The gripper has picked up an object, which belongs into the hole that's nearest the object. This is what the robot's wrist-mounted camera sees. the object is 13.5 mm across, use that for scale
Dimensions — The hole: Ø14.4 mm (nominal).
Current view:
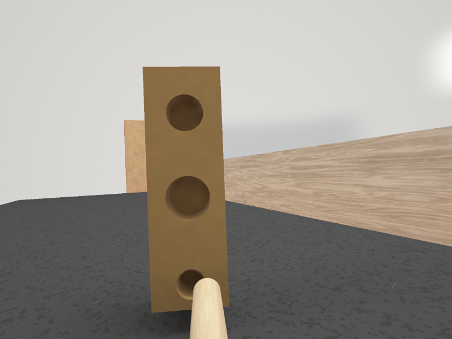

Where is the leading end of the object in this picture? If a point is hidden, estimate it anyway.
(206, 291)

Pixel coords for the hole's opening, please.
(191, 284)

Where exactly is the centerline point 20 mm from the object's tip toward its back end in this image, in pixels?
(207, 312)

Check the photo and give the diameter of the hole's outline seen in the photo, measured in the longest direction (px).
27

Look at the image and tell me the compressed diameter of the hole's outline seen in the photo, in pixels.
26

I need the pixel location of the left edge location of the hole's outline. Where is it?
(177, 284)

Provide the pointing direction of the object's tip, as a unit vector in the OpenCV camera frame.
[-0.09, 0.01, 1.00]

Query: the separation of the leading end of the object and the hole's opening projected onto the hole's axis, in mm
13

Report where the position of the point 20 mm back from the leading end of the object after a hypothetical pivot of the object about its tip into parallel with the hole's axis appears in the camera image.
(207, 312)

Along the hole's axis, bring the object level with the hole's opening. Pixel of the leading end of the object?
(206, 281)
